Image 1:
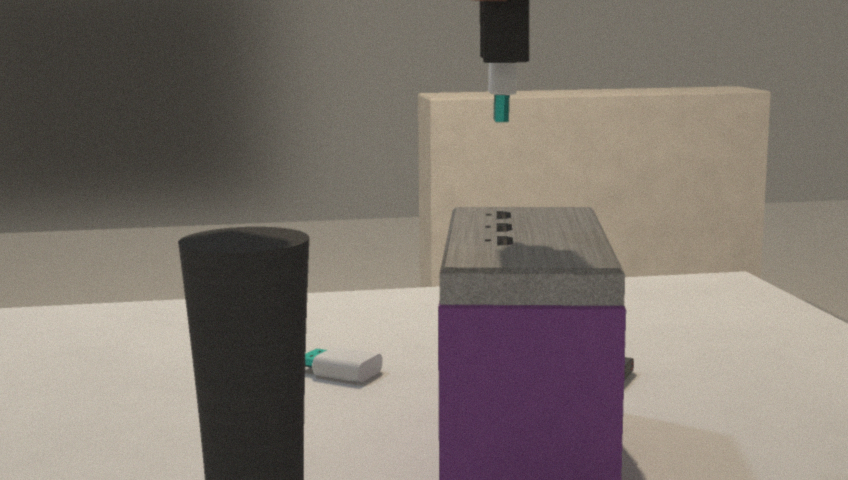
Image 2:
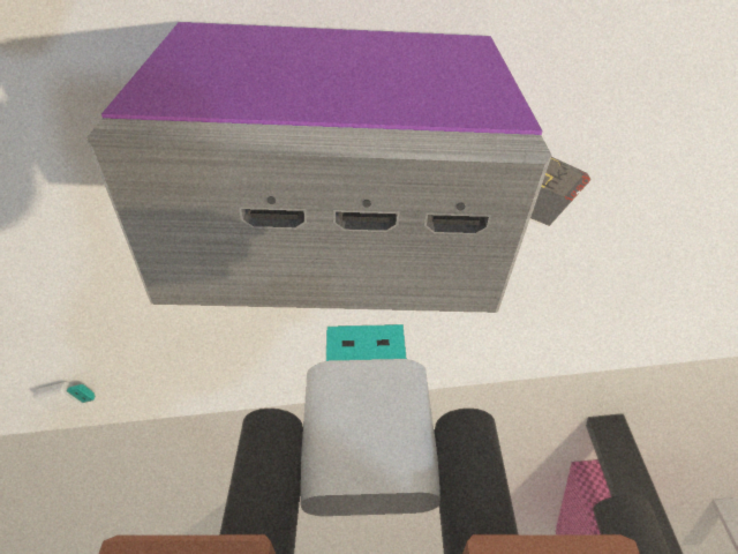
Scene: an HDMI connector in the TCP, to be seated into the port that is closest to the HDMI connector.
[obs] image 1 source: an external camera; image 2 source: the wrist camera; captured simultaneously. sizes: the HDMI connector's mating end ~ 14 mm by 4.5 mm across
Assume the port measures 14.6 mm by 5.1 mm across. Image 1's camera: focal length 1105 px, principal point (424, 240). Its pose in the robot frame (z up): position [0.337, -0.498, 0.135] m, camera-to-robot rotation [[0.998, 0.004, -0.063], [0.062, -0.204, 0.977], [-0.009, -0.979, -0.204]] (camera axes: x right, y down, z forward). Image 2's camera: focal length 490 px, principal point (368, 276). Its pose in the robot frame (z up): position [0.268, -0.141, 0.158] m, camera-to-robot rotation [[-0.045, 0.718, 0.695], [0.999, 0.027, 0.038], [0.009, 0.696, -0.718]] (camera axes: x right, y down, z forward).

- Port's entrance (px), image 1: (504, 227)
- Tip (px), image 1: (501, 121)
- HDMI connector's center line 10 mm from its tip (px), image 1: (502, 90)
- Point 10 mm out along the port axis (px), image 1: (504, 197)
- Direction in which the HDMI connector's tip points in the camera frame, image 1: [-0.02, 0.98, 0.18]
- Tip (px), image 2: (365, 331)
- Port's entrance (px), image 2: (365, 221)
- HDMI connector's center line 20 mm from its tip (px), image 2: (368, 432)
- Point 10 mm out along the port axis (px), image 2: (366, 248)
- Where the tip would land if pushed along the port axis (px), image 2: (364, 217)
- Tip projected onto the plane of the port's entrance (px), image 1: (500, 227)
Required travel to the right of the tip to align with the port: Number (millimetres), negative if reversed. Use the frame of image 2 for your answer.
0.3
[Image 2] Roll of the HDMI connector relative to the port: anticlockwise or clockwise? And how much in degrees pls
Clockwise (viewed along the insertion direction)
3° anticlockwise
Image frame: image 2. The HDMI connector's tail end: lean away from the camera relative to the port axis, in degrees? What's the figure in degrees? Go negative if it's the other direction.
2
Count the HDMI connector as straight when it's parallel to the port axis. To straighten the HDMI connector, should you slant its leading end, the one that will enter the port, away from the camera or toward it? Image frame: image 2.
away
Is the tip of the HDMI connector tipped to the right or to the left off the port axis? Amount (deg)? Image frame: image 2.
1° left
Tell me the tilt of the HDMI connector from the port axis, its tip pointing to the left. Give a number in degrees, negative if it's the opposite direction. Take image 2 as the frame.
1
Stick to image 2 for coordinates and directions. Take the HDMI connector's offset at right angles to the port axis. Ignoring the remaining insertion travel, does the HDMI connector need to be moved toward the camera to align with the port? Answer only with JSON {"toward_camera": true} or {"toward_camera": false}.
{"toward_camera": false}
